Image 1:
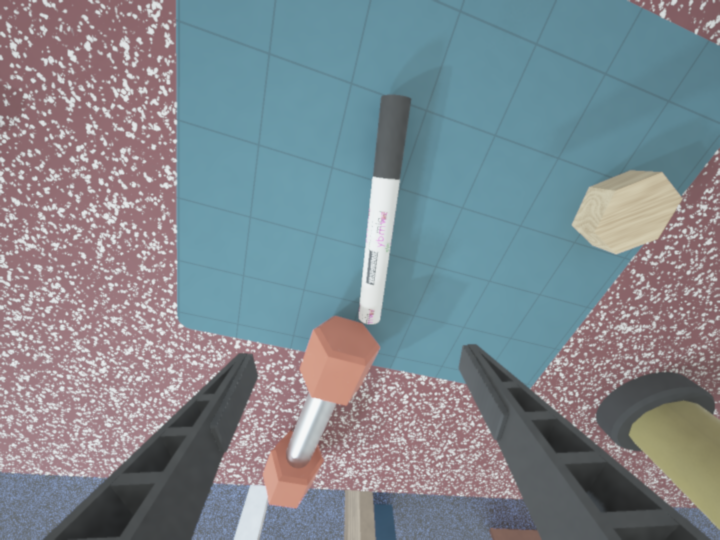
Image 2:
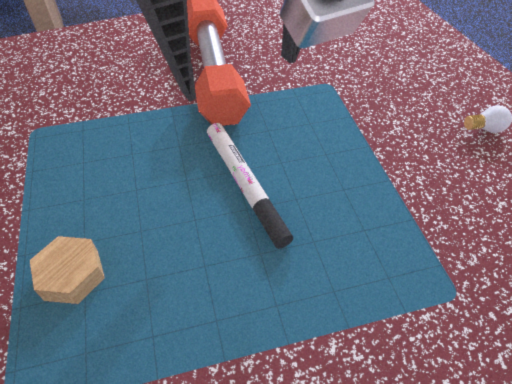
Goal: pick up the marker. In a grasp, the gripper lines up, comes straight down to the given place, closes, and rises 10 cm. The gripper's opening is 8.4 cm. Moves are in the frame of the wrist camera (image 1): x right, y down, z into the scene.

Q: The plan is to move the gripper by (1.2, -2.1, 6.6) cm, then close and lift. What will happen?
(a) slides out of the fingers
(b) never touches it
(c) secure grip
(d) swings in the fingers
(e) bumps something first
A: b
